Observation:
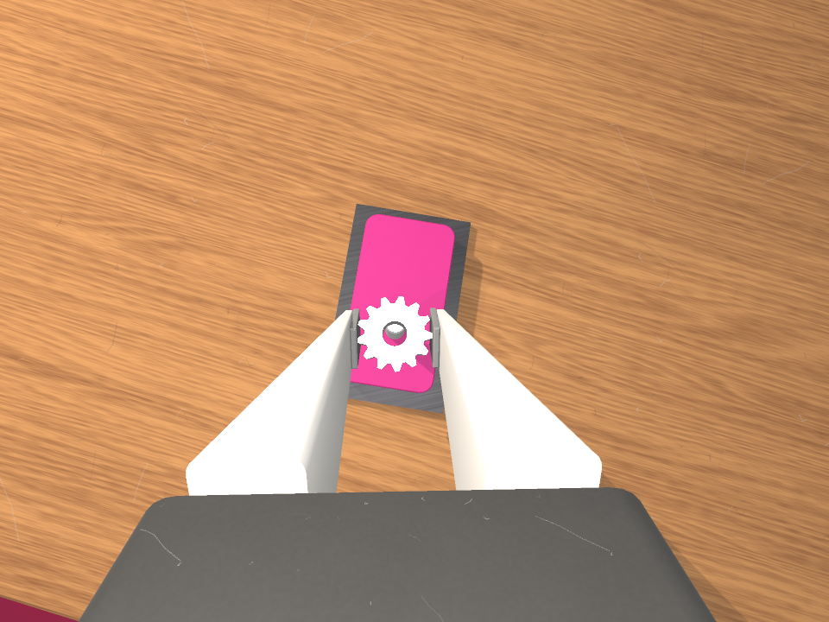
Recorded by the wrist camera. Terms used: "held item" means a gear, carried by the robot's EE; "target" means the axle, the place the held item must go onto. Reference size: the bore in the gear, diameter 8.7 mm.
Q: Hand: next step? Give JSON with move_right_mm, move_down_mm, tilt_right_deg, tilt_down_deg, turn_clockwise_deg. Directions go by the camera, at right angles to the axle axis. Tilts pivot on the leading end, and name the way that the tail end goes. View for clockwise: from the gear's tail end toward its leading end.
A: {"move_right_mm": 0.3, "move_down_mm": -5.9, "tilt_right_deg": 1, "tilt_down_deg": -3, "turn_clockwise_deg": 0}
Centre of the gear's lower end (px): (394, 336)
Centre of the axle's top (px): (395, 323)
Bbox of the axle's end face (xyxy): [386, 314, 404, 332]
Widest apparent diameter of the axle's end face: 18 px
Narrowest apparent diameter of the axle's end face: 18 px
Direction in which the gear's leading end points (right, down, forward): [-0.03, 0.11, 0.99]
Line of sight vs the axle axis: 8°
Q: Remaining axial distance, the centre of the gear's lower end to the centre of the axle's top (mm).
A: Can't tell exactly when looking along the axis: probably 1 to 23 mm. A side view would help.
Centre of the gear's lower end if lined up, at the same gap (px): (395, 320)
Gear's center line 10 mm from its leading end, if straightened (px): (395, 332)
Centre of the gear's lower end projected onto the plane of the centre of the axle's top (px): (394, 338)
